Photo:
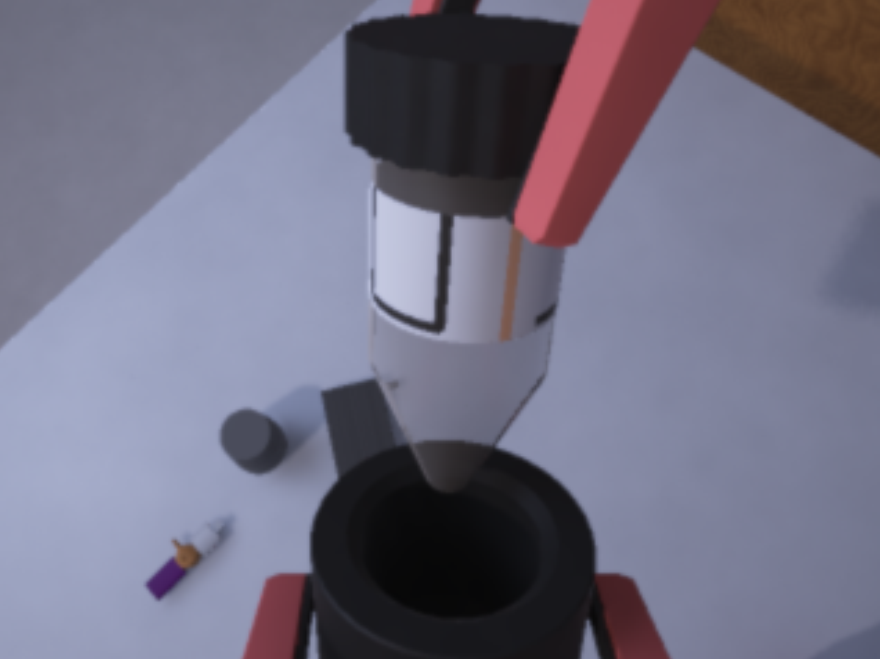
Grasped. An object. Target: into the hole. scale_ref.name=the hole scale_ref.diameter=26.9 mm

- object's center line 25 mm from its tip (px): (458, 342)
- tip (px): (447, 477)
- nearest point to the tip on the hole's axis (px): (452, 523)
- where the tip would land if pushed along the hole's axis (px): (447, 485)
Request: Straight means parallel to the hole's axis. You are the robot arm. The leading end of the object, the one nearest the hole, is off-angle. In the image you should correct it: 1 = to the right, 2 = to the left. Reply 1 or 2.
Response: 1
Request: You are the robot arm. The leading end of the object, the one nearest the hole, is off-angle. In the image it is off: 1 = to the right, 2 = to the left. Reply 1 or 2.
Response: 2
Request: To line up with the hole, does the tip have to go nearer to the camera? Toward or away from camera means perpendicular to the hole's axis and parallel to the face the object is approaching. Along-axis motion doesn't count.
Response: yes
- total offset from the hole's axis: 9.5 mm
